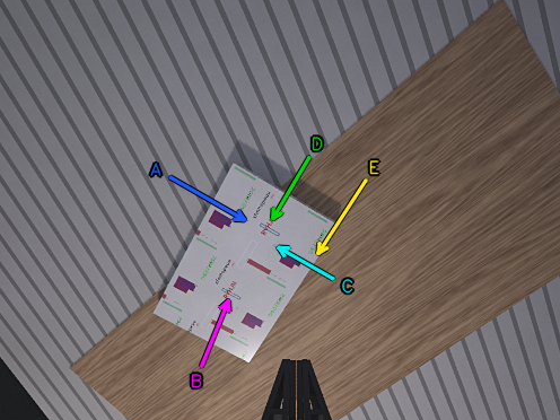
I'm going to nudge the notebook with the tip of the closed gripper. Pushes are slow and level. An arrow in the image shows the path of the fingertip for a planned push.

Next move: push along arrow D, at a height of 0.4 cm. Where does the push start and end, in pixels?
From (309, 157) to (272, 218)

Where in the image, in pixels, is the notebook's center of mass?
(243, 268)

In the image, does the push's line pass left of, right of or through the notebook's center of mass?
Through it

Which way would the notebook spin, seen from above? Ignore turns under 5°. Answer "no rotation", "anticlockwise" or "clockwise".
no rotation
